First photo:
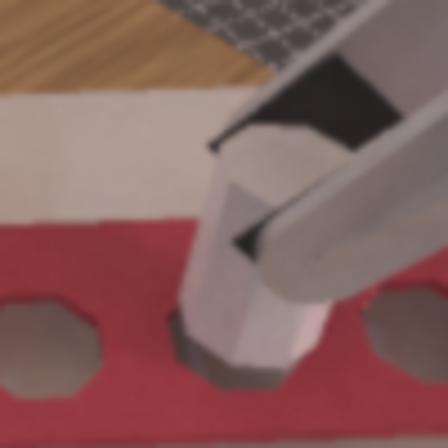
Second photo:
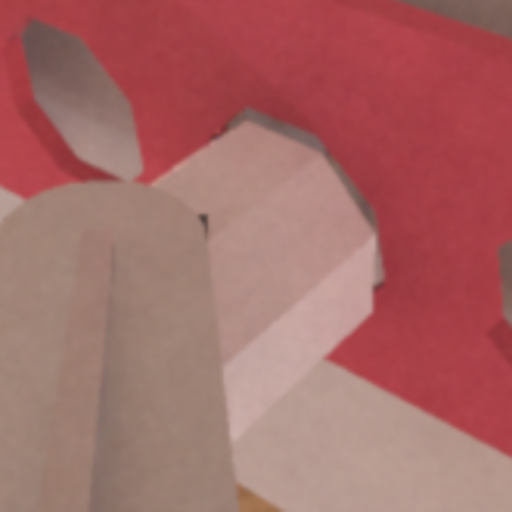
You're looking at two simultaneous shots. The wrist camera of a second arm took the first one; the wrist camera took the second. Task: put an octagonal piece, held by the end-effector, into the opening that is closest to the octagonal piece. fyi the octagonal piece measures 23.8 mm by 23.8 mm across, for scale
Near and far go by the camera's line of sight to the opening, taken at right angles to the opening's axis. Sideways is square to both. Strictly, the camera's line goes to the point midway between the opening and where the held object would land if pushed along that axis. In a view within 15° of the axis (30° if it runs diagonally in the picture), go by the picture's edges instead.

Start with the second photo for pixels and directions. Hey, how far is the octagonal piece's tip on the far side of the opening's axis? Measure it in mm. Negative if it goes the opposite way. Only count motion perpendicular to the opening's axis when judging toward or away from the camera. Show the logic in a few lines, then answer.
The second photo: leading end at (281, 230), opening at (294, 209)
The first photo: leading end at (246, 319), opening at (234, 336)
Let g be the gap along the axis, d the offset away from the second photo's camera, and s the offset downward in the second photo
s ≈ 0.8 mm
In the second photo it looks 2.5 mm out along the axis: 0.83 g + 0.55 d = 2.5
In the first photo it looks 3.7 mm out along the axis: 0.63 g - 0.75 d - 0.23 s = 3.7
Solving: g = 4.1 mm, d = -1.7 mm
=> -1.7
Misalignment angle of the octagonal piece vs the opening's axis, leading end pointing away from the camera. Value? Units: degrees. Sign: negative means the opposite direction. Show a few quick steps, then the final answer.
If it were straight, the octagonal piece would be seen about 57° from end-on
It's seen about 49° from end-on
Its back end leans 57 - 49 = 8° toward the camera, so its leading end points away from the camera
=> 8
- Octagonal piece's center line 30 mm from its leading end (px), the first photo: (286, 194)
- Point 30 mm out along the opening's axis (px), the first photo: (264, 230)
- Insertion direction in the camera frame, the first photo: [0.01, 0.72, 0.69]
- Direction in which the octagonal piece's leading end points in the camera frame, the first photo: [-0.06, 0.80, 0.59]
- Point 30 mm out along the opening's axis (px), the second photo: (102, 374)
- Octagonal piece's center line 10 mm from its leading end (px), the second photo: (224, 275)
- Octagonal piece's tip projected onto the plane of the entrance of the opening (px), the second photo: (305, 209)
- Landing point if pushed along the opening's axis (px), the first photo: (242, 332)
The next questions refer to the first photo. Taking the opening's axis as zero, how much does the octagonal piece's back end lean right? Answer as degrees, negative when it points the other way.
1
